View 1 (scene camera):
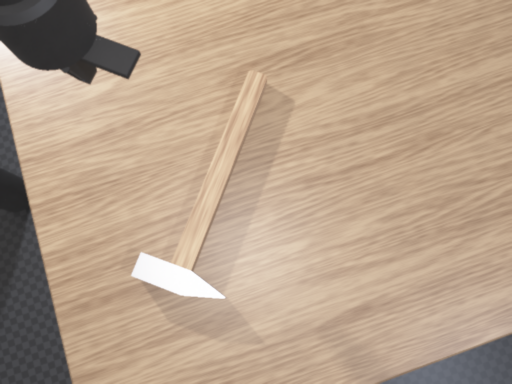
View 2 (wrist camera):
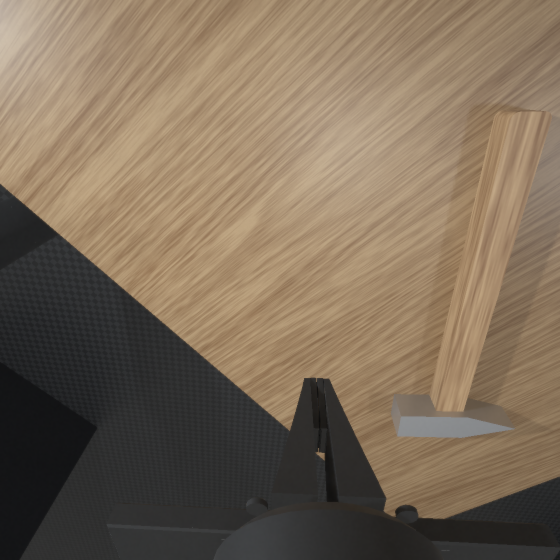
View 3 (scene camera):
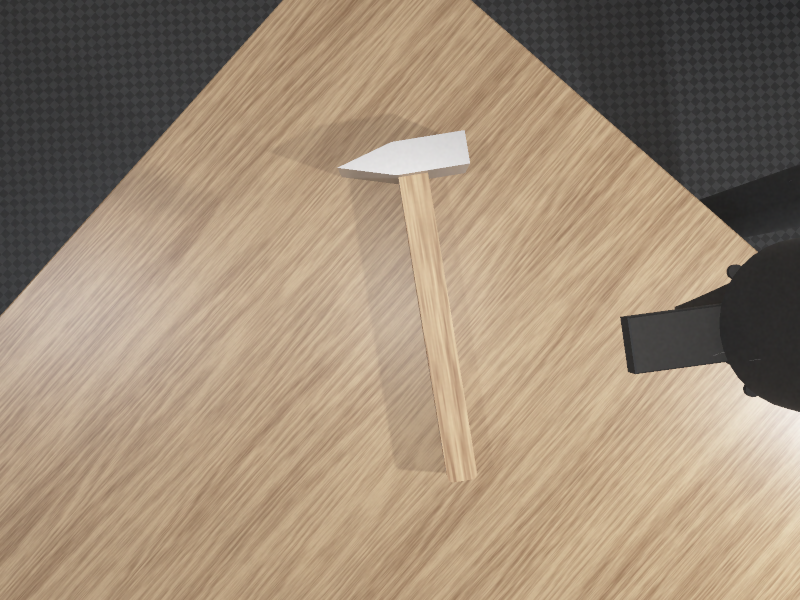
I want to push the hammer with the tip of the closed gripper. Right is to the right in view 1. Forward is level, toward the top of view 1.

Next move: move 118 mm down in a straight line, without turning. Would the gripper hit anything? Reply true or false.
true
